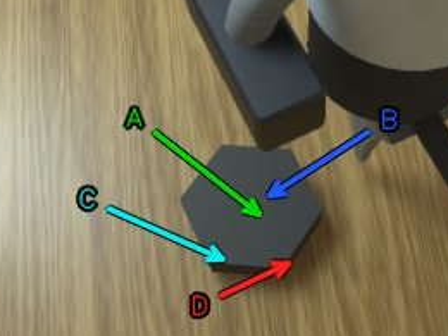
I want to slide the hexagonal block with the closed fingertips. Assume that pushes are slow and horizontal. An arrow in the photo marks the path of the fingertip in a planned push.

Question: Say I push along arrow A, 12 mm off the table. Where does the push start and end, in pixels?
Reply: From [154, 132] to [258, 213]

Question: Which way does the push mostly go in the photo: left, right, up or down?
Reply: right

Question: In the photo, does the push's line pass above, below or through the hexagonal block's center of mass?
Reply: Through it

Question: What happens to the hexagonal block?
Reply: It slides along with almost no turn.
